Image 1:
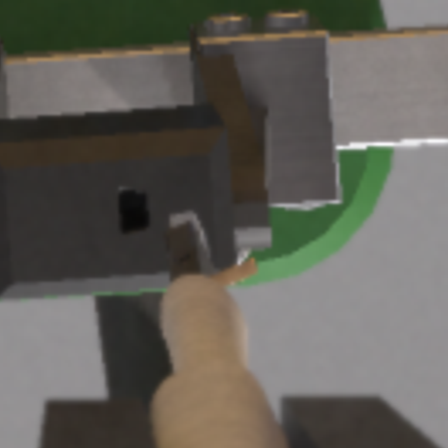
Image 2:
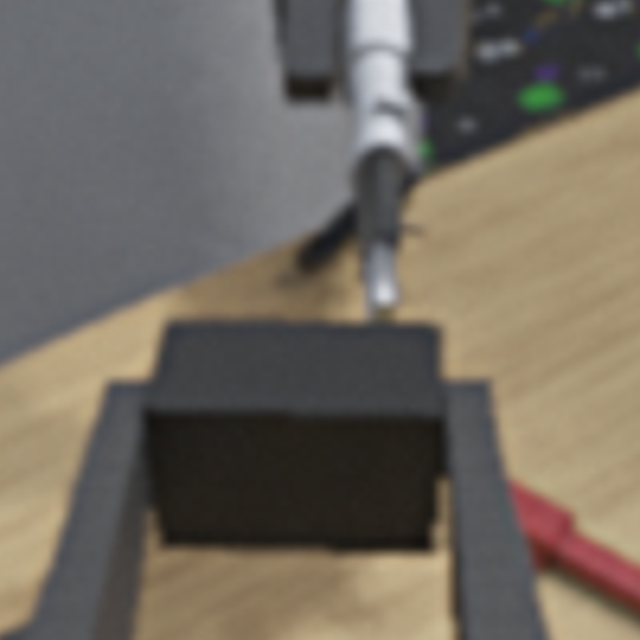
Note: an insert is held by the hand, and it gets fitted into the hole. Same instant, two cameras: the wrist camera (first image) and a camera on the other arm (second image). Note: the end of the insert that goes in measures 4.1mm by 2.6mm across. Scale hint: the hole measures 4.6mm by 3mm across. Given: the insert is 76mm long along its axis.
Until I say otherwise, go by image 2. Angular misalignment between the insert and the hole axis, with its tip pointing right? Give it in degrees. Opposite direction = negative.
3
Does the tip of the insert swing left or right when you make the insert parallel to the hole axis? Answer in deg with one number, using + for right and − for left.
-3
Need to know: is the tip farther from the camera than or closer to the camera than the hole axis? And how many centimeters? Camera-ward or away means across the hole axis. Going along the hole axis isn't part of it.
Farther, 0.1 cm
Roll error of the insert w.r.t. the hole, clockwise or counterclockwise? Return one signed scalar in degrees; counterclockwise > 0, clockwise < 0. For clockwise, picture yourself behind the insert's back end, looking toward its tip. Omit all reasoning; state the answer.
20
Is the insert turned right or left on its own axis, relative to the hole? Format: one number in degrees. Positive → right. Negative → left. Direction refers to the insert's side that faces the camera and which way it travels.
20
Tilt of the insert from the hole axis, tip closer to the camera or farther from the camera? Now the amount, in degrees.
Farther, 1 degree
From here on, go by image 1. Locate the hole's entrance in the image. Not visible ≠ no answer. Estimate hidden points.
[134, 210]
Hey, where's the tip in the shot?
[188, 231]
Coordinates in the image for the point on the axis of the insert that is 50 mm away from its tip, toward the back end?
[220, 425]
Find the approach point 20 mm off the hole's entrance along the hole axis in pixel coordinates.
[148, 260]
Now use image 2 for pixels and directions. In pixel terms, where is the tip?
[383, 313]
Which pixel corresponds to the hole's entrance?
[332, 383]
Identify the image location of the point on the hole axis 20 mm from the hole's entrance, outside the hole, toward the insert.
[343, 271]
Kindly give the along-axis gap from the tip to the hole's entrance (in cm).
1.3 cm
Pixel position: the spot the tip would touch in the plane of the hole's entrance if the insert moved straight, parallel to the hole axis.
[378, 390]
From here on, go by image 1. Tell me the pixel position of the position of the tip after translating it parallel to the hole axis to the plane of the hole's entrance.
[176, 200]
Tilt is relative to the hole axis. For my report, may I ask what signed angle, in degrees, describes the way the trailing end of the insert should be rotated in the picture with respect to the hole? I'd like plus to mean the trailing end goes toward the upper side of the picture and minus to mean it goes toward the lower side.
+2°
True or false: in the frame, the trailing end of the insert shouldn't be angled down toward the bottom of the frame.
True
